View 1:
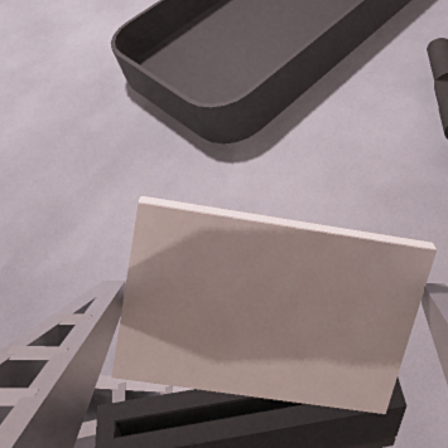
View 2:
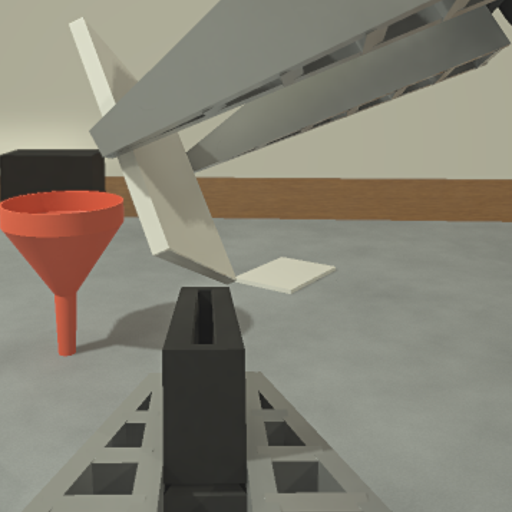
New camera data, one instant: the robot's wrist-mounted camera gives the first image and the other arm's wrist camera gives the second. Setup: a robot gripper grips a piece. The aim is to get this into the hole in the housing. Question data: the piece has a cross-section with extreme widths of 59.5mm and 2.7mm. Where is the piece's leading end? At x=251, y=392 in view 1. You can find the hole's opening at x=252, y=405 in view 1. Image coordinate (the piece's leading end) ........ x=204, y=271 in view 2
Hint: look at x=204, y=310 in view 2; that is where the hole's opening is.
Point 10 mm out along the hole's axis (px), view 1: x=251, y=386
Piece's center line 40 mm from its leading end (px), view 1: x=288, y=231
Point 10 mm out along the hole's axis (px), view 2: x=203, y=256
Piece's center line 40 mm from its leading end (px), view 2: x=134, y=90
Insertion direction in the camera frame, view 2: [0.01, 1.00, -0.08]
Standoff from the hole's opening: 7.2 mm
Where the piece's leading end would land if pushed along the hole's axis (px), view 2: x=204, y=310
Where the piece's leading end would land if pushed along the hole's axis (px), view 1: x=251, y=406

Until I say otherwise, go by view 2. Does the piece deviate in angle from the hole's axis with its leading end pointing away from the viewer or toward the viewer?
Toward

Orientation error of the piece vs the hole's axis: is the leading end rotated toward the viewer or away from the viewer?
Toward

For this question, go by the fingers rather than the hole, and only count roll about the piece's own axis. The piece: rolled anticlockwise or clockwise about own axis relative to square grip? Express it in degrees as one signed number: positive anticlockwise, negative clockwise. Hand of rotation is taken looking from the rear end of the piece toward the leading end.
2.3

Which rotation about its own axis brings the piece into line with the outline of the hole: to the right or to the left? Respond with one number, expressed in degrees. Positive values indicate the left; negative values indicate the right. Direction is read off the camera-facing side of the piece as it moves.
-9.8

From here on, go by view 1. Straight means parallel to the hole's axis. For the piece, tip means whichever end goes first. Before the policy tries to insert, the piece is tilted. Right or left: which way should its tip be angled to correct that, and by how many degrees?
Right, 13.1 degrees
